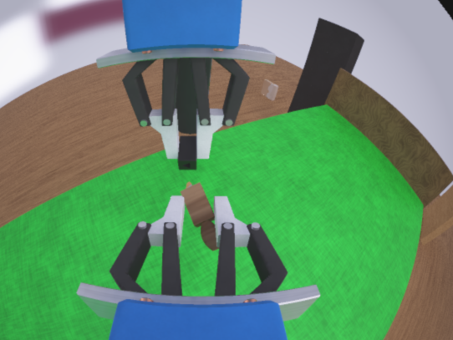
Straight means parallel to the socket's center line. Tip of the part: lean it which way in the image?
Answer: Right
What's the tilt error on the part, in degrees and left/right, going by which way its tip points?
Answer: 22° left
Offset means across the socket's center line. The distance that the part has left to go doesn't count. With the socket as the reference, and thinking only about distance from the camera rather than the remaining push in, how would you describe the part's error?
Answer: Further from the camera than the target
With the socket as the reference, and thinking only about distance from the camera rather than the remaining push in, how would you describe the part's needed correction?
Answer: Closer to the camera
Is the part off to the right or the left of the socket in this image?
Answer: The right
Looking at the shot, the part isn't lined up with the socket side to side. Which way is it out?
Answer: Right
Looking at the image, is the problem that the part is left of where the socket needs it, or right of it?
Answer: It's right of it.
